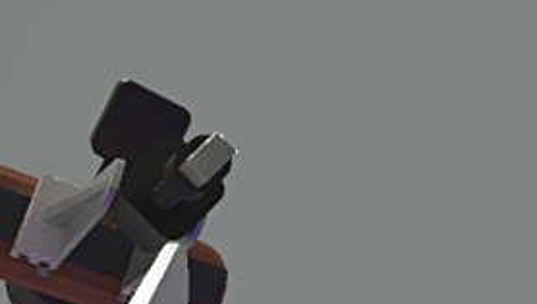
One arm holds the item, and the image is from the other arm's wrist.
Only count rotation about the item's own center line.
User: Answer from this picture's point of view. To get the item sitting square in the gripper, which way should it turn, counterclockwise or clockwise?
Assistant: Counterclockwise

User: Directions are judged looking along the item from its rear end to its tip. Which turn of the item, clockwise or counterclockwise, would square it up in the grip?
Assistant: Clockwise

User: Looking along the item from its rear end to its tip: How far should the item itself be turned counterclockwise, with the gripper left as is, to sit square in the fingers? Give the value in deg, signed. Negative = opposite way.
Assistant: -26

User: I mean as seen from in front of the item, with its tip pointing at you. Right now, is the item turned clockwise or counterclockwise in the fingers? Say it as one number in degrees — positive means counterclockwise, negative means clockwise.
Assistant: -26

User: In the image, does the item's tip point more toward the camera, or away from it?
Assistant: Toward
